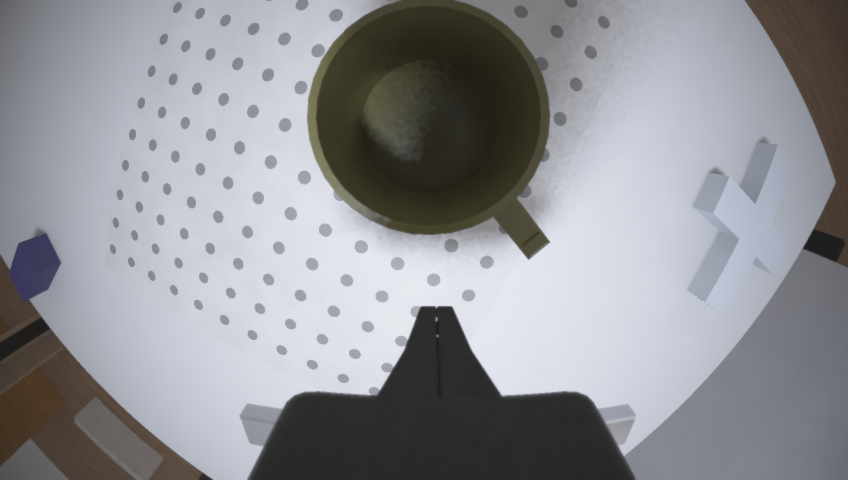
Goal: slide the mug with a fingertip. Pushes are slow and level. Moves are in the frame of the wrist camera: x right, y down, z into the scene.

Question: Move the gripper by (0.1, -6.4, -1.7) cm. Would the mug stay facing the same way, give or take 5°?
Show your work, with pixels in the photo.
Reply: The push goes from (436, 310) to (440, 143).
In the photo, it goes mostly up.
The center of mass is at (436, 131). Projected to the push's height, it's at (438, 126).
The push's line passes through the center of mass.
Pushing up, through the center of mass, slides it with almost no turn.
Answer: Yes.

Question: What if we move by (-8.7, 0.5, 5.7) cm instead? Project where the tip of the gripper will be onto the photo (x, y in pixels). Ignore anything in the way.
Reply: (285, 297)

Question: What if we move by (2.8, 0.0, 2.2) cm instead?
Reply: (492, 300)
